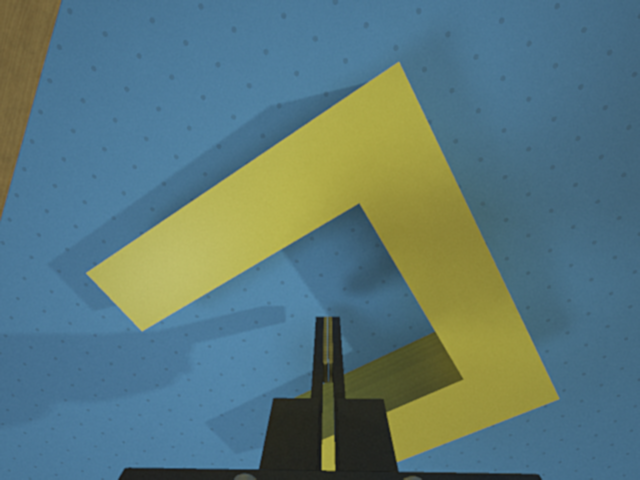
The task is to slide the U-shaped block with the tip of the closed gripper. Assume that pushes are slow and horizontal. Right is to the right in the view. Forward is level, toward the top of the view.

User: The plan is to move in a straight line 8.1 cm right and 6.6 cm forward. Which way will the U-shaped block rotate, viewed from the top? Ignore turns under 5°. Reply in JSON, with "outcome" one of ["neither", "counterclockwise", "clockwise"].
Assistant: {"outcome": "neither"}

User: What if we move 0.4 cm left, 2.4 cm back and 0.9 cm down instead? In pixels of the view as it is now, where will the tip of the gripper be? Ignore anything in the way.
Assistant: [319, 354]

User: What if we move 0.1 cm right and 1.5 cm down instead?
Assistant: [329, 306]

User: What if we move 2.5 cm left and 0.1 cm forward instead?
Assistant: [270, 322]

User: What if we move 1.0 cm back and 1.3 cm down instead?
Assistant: [327, 325]

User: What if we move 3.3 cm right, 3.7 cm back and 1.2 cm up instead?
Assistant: [402, 415]
